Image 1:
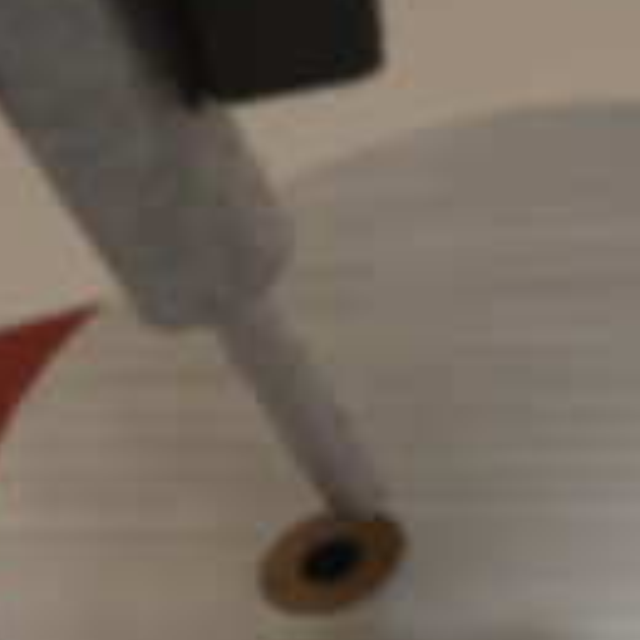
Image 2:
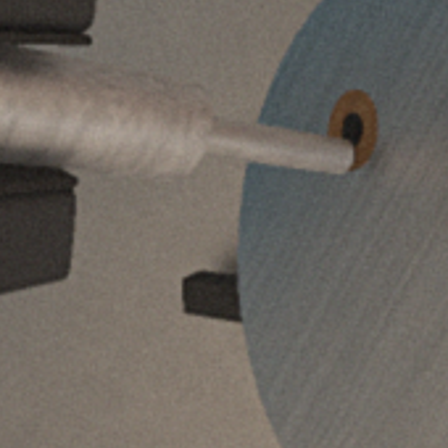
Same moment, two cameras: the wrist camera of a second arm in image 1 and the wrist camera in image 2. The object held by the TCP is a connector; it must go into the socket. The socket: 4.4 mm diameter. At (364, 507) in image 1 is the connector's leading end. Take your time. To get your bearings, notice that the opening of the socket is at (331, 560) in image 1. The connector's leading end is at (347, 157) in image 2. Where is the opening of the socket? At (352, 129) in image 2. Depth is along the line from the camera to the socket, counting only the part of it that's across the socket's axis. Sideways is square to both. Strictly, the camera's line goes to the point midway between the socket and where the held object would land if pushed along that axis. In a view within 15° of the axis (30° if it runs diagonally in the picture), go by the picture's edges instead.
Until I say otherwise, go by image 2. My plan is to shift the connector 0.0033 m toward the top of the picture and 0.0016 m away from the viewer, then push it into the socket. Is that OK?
Not yet. Tilt the connector's back end 6.7° toward the bottom of the picture, pivoting on its leading end. Then make that move, and guide it straight in.
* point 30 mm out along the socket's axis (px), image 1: (112, 105)
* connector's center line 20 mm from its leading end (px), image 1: (196, 237)
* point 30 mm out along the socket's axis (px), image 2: (46, 111)
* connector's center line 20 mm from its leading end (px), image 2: (161, 128)
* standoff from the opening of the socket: 0.0015 m
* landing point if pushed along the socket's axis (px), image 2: (358, 157)
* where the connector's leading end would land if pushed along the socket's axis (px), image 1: (372, 525)
